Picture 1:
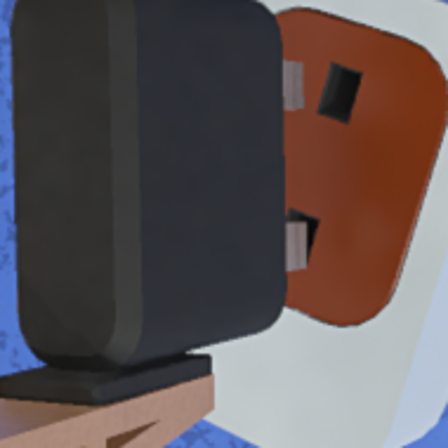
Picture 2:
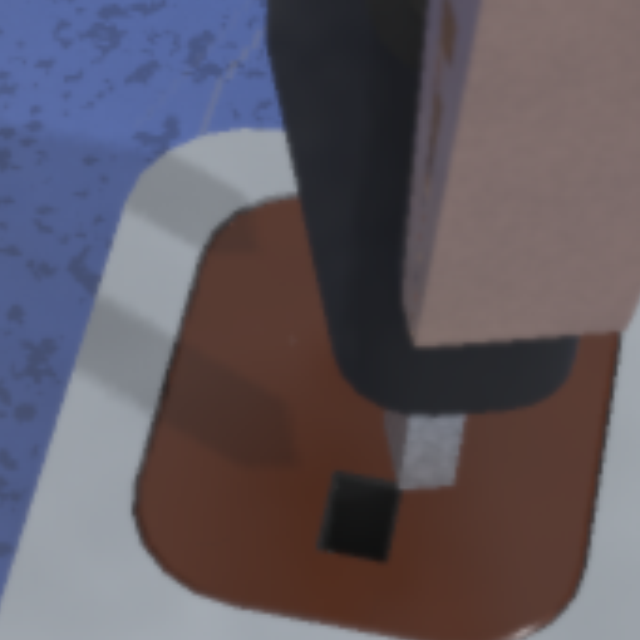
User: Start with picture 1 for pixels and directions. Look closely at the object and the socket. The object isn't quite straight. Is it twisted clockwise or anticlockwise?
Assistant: anticlockwise
